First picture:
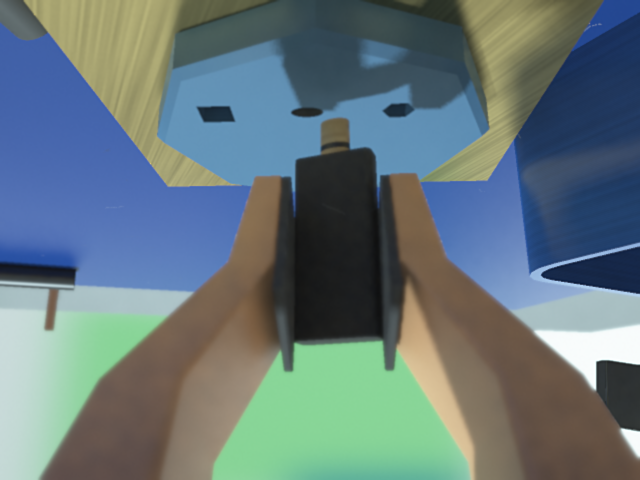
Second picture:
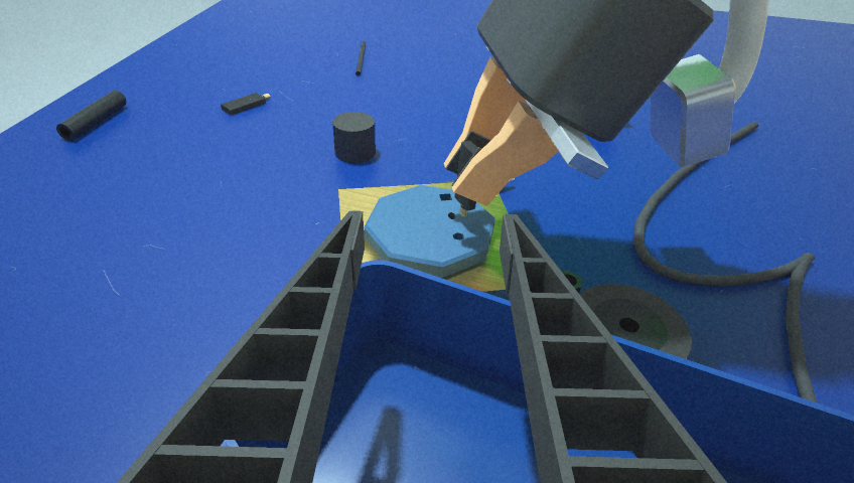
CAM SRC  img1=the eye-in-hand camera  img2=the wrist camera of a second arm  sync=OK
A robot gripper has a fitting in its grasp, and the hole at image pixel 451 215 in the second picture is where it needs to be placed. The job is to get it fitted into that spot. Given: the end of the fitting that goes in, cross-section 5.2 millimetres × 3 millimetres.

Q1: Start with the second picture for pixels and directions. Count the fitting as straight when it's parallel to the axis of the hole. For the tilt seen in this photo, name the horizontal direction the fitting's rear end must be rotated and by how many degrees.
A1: Left, 2°
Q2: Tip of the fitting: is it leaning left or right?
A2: Left.
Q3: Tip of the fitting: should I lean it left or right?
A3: Right.
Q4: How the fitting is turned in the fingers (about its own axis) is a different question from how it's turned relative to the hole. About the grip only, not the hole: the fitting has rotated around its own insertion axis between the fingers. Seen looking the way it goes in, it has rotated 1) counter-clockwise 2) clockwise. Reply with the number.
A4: 1
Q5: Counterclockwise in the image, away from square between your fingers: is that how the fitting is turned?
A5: Yes
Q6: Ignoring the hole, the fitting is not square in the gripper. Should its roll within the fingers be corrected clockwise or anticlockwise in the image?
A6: Clockwise
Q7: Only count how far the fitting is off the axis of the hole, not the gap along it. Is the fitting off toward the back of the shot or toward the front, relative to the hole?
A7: Toward the front
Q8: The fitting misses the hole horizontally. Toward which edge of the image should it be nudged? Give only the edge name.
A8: left
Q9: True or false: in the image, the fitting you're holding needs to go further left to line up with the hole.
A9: True
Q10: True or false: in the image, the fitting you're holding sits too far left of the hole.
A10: False
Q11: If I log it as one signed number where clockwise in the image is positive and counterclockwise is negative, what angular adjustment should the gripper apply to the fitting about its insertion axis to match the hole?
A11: 19°
